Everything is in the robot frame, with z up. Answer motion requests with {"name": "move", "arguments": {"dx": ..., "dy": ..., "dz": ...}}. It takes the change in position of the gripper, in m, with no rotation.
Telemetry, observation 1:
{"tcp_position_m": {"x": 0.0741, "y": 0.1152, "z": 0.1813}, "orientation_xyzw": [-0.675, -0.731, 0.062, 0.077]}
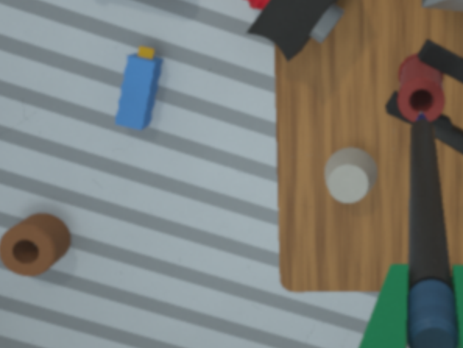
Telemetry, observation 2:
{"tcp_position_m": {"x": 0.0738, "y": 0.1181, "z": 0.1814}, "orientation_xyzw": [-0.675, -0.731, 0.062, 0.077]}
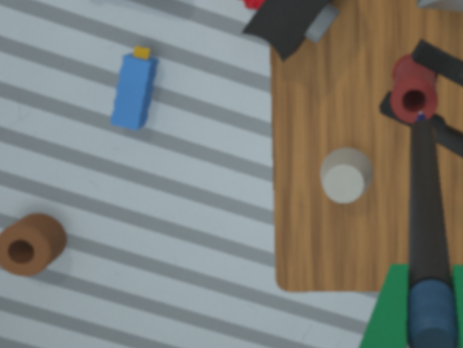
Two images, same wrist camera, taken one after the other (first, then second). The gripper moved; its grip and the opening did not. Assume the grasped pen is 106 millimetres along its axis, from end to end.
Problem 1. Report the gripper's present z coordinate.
0.1814 m
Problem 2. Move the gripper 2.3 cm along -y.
{"name": "move", "arguments": {"dx": 0.0000, "dy": -0.0230, "dz": 0.0000}}
